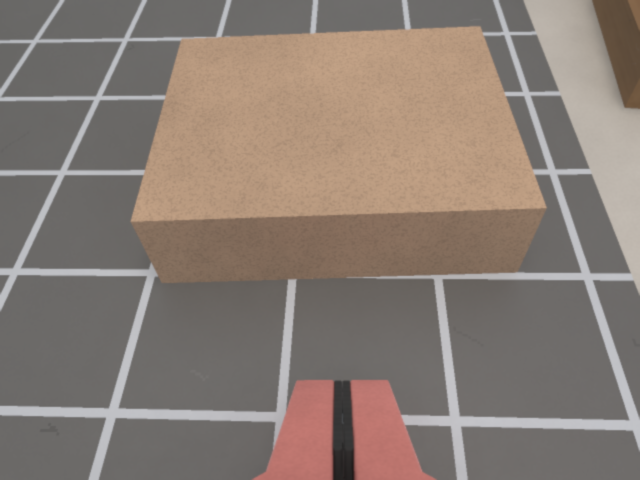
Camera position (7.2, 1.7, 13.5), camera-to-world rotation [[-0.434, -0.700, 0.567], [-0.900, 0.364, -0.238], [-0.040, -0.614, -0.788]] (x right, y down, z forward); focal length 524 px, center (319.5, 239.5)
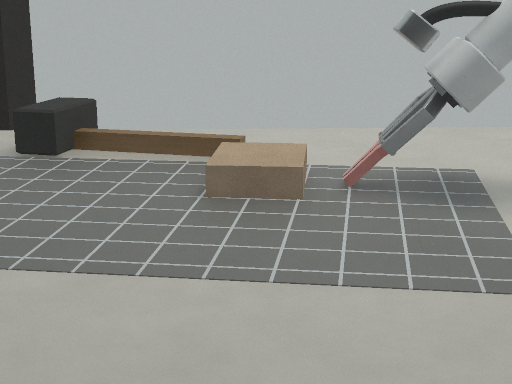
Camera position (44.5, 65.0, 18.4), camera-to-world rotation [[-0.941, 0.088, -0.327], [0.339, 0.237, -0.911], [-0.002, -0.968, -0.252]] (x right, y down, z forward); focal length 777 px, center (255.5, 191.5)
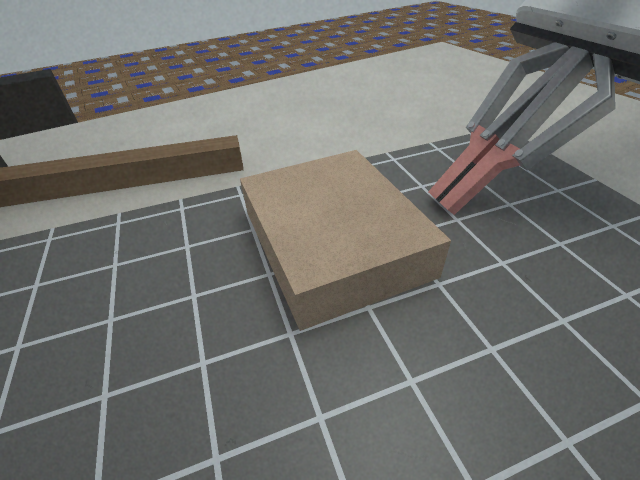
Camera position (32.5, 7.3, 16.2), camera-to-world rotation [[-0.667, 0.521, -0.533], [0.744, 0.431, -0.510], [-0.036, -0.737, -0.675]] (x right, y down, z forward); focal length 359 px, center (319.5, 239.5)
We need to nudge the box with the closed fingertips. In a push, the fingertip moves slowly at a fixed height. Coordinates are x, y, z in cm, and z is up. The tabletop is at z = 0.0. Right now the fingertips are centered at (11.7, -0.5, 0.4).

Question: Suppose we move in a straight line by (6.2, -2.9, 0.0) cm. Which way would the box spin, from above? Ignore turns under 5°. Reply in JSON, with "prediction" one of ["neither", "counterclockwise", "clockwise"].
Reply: {"prediction": "neither"}
